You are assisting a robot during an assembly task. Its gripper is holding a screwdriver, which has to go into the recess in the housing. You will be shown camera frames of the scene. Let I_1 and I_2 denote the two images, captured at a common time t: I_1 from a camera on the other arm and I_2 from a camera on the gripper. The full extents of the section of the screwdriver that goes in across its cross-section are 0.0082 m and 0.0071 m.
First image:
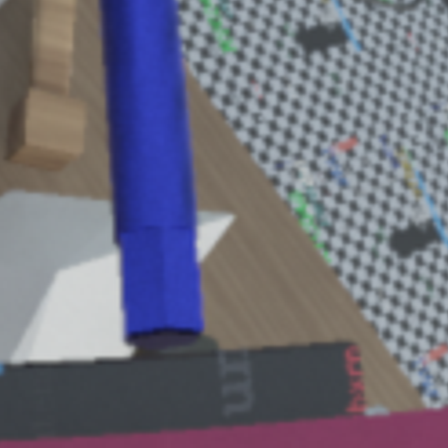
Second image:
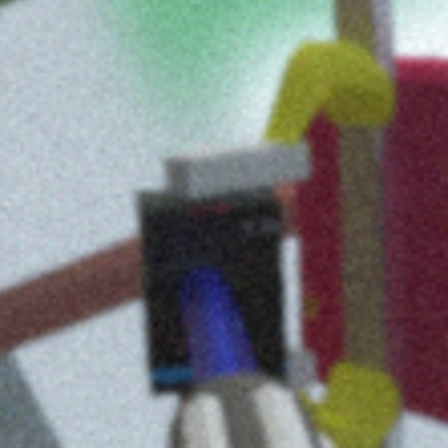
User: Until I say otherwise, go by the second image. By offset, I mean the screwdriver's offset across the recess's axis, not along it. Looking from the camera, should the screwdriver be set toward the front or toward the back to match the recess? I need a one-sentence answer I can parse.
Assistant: It should be set toward the back.

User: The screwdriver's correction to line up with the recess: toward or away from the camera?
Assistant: Away

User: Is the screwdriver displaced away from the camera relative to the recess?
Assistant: No

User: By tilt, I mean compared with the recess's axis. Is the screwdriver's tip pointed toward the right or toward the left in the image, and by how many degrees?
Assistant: Toward the right, 2°

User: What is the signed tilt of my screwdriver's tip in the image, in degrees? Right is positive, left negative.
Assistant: 2°

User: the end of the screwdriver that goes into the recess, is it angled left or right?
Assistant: right

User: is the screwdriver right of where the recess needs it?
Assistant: yes

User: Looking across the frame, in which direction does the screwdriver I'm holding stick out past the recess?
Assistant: To the right.

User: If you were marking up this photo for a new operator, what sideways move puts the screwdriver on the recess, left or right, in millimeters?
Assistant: Left, 3 mm

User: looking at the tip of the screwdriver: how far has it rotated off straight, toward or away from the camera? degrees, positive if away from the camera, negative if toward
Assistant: +2°

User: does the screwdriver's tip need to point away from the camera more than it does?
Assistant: no

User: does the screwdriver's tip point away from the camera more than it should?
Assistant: yes
